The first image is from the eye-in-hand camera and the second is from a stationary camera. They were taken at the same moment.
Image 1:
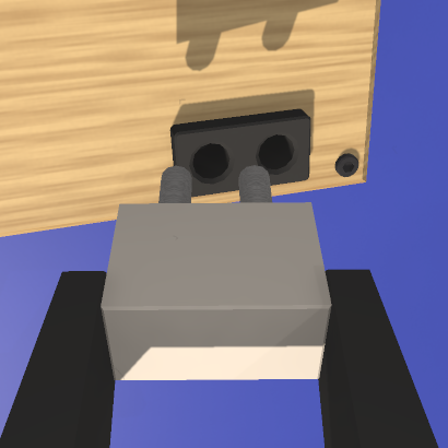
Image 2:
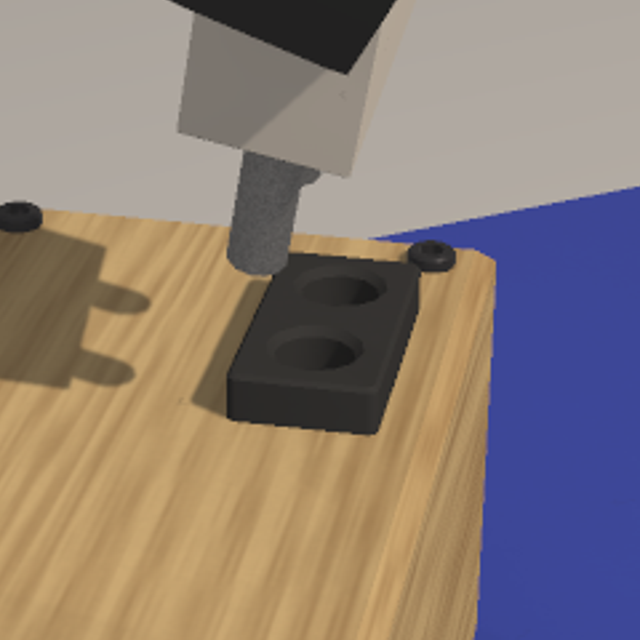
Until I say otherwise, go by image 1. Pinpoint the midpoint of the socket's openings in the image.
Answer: x=245, y=158
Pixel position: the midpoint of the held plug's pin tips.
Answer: x=215, y=178
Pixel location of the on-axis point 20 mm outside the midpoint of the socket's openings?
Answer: x=280, y=208
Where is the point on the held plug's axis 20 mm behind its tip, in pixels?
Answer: x=215, y=266
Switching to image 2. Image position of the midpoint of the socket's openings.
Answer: x=328, y=315
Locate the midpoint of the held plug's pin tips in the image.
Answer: x=274, y=211
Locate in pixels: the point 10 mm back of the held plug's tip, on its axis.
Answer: x=293, y=111
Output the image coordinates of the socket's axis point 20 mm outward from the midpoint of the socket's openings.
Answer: x=333, y=95
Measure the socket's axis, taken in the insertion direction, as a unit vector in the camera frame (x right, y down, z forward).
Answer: [-0.03, 0.90, 0.44]
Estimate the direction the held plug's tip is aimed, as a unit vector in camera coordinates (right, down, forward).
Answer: [-0.17, 0.75, 0.64]
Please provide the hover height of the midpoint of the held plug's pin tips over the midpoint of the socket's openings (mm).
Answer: 13
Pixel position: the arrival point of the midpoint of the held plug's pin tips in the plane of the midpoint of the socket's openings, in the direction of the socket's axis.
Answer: x=273, y=356
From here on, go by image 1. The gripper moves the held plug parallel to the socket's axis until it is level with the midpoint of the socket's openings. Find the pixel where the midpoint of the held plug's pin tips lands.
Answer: x=198, y=148
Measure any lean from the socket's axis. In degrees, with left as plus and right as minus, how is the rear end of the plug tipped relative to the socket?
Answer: +12.4°
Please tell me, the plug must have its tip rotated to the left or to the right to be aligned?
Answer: To the left.
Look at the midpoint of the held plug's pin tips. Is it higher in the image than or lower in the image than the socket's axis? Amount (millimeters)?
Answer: 3 mm higher
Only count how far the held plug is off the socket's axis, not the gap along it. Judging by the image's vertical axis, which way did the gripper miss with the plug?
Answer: Up
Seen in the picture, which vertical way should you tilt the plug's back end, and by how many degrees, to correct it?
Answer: Up, 10.9°
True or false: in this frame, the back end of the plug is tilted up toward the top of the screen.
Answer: False
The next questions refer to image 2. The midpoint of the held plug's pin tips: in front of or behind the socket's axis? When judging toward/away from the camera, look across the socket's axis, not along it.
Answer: in front
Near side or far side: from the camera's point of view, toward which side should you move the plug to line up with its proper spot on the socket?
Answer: Far side
